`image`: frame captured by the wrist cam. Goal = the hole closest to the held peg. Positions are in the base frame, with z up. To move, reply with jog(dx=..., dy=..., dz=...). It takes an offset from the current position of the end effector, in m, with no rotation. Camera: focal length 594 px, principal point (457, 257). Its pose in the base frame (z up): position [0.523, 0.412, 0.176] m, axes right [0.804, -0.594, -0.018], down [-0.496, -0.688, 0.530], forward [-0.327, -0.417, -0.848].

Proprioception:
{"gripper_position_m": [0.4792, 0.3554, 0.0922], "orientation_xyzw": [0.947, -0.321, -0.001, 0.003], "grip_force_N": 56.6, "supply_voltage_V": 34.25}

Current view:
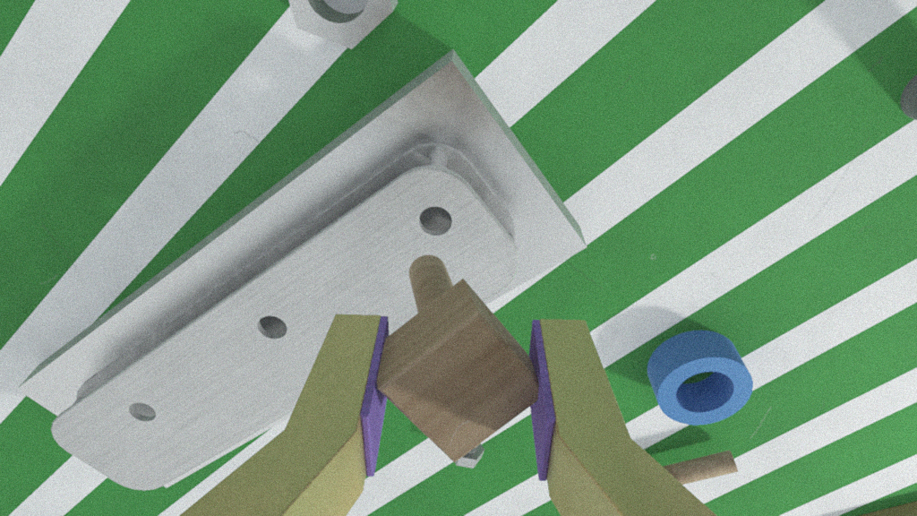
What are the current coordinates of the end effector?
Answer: [0.4792, 0.3554, 0.0922]
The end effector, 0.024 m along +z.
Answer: jog(dx=0.0000, dy=0.0000, dz=0.0240)
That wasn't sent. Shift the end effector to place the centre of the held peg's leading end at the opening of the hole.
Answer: jog(dx=-0.0006, dy=-0.0015, dz=-0.0279)
